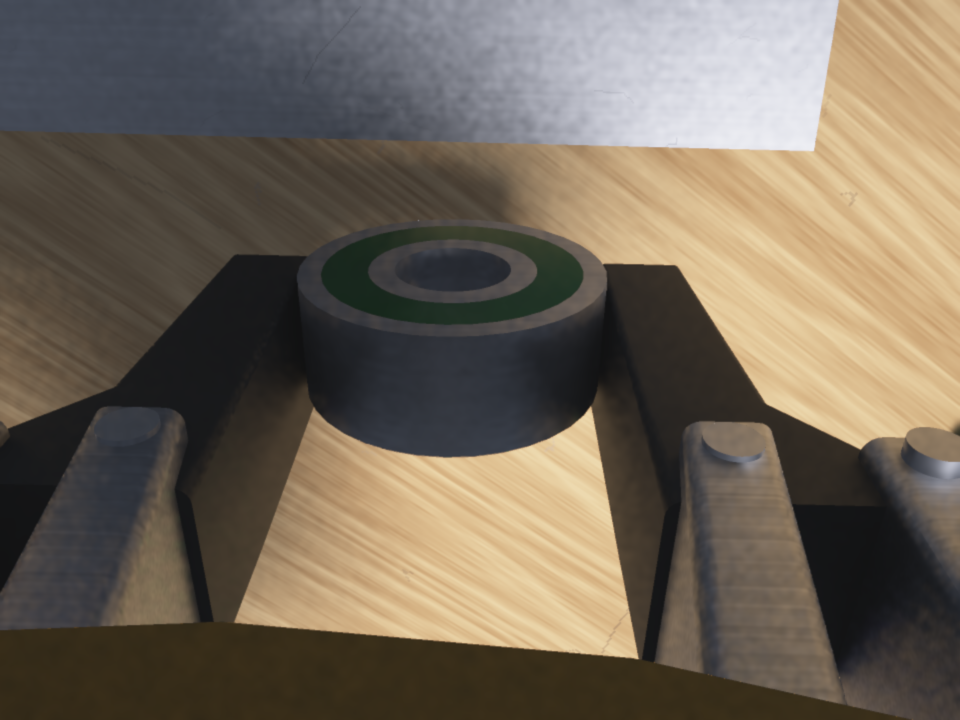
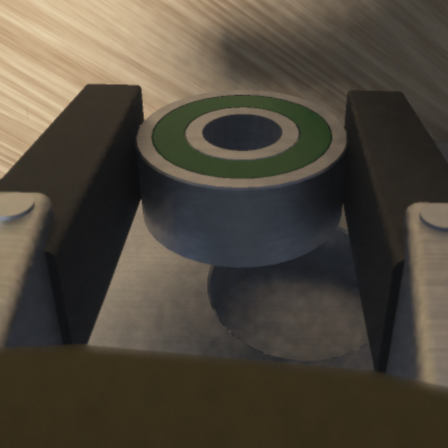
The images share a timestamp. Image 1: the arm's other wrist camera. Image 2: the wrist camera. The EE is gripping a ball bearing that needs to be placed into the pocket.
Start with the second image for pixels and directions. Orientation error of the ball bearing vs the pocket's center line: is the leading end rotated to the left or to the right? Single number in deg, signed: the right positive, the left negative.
1

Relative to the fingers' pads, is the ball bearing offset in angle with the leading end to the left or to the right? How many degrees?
0°

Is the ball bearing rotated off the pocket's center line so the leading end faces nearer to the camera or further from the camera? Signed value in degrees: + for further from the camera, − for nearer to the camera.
-6

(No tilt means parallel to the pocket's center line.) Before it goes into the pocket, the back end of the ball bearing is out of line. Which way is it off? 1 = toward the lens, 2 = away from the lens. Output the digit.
2
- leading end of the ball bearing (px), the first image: (452, 268)
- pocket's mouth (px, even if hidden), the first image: (346, 97)
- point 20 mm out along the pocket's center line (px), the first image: (353, 283)
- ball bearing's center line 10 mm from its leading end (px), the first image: (453, 347)
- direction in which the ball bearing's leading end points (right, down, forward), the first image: [0.01, -0.88, -0.47]
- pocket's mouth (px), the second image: (301, 280)
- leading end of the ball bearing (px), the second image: (242, 202)
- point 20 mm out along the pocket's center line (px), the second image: (307, 200)
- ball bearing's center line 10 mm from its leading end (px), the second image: (242, 152)
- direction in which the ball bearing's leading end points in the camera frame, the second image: [-0.01, 0.87, 0.50]
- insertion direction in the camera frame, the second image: [-0.02, 0.81, 0.58]
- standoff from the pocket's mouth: 18.3 mm
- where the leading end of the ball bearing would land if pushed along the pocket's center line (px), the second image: (243, 275)
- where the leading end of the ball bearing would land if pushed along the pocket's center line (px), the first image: (454, 99)
